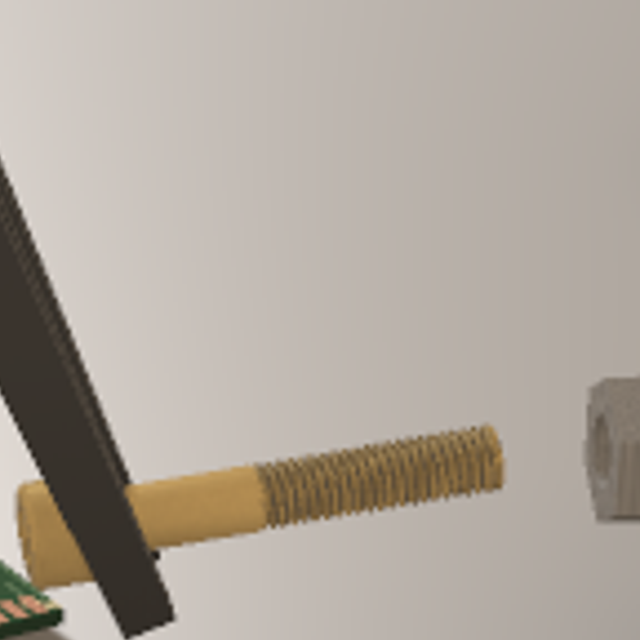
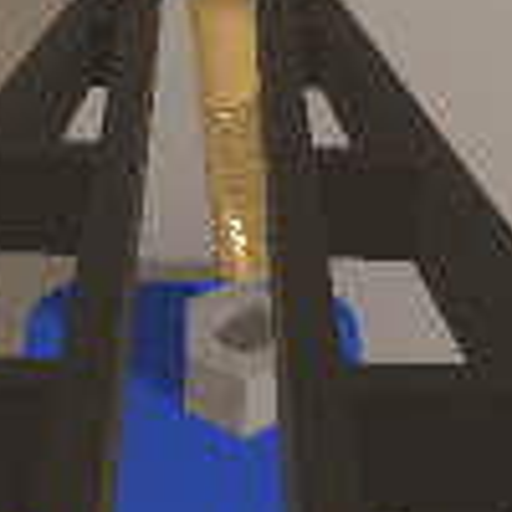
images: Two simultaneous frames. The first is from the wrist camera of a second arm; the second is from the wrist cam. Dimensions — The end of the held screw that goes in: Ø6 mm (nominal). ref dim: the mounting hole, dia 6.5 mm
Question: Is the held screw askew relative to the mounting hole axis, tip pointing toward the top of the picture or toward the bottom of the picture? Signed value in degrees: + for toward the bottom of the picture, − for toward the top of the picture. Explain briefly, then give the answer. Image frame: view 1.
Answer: Tip at (495, 456)
30 mm back along its center line: (156, 515)
If it were straight, that would be at (149, 469)
The difference has a component of 45.5 px toward the bottom of the picture
At about 11.72 px/mm, that's 45.5 / 11.72 = 3.9 mm
Its tail end leans asin(3.9 / 30) = 7° that way, so its tip points toward the top of the picture
Answer: -7
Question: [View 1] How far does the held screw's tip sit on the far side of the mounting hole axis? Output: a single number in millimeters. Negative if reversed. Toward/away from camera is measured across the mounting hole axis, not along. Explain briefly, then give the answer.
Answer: View 1: tip at (495, 456), mounting hole at (601, 451)
View 2: tip at (246, 261), mounting hole at (244, 327)
Let g be the gap along the axis, d the offset away from view 1's camera, and s the offset downward in view 1
s ≈ 0.2 mm
In view 1 it looks 9.1 mm out along the axis: 0.97 g + 0.23 d = 9.1
In view 2 it looks -0.1 mm across the axis (right is positive): 0.9 d - 0.44 s = -0.1
Solving: g = 9.4 mm, d = 0.0 mm
Answer: 0.0
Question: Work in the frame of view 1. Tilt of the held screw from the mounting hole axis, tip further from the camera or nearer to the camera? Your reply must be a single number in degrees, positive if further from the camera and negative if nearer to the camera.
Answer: 3
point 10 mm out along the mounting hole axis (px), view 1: (487, 455)
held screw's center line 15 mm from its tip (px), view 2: (233, 140)
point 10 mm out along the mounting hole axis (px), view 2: (247, 258)
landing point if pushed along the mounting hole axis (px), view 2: (243, 326)
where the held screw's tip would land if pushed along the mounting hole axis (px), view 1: (602, 452)
